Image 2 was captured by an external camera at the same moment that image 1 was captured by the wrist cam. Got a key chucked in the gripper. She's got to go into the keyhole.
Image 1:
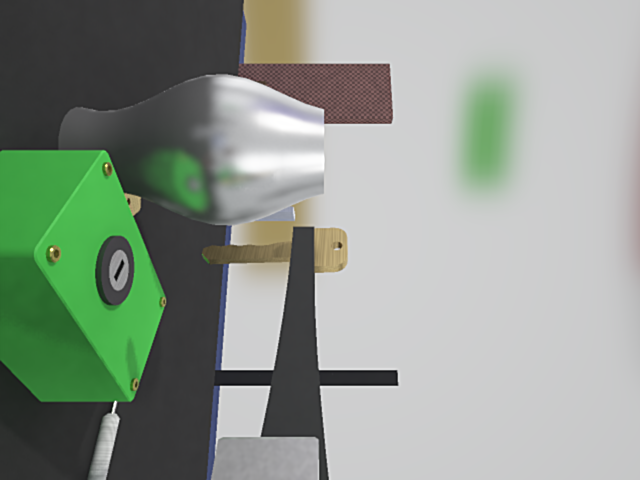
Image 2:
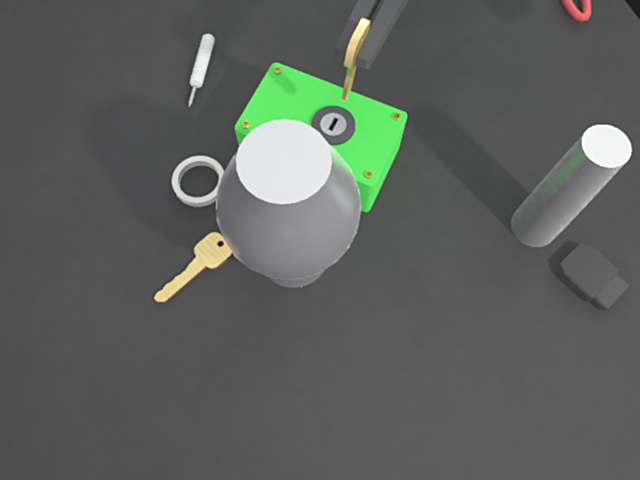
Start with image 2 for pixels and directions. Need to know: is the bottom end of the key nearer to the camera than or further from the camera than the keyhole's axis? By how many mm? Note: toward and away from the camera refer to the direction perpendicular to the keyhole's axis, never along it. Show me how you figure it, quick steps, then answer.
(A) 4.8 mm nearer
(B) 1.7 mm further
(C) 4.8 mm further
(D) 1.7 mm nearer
Image 2: leading end at (344, 99), keyhole at (333, 124)
Image 1: leading end at (203, 253), keyhole at (119, 270)
Let g be the gap along the axis, d the offset away from image 2's camera, and s the offset to the right in image 2
s ≈ 5.0 mm
In image 2 it looks 12.8 mm out along the axis: 0.54 g + 0.84 d - 0.01 s = 12.8
In image 1 it looks 26.9 mm out along the axis: 0.9 g - 0.15 d - 0.4 s = 26.9
Solving: g = 31.3 mm, d = -4.8 mm
=> A
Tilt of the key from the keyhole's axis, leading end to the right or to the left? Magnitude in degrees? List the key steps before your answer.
Leading end at (344, 99)
50 mm back along its center line: (360, 31)
If it were straight, that would be at (349, 30)
The difference has a component of 10.4 px to the right
At about 2.33 px/mm, that's 10.4 / 2.33 = 4.5 mm
Its tail end leans asin(4.5 / 50) = 5° that way, so its leading end points to the left
=> Left, 5°
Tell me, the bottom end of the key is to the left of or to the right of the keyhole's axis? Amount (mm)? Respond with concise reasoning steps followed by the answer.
Leading end at (344, 99), keyhole at (333, 124)
Gap along the axis ≈ 31.2 mm
Pushed straight in, it lands at (341, 131)
Its miss has a component of 8.9 px to the right
Scale that way ≈ 1.79 px/mm
Offset = 8.9 / 1.79 = 5.0 mm
=> Right, 5.0 mm
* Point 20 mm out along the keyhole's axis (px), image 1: (174, 270)
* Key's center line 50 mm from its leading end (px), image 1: (343, 248)
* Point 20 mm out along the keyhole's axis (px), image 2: (334, 103)
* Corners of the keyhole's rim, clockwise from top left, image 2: (334, 117), (338, 118), (332, 131), (327, 129)
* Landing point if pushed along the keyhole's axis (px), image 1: (115, 253)
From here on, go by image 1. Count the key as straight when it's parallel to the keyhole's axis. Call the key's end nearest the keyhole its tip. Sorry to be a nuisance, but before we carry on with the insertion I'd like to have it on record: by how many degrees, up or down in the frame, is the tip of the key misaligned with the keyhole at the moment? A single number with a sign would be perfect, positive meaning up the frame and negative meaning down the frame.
-2°
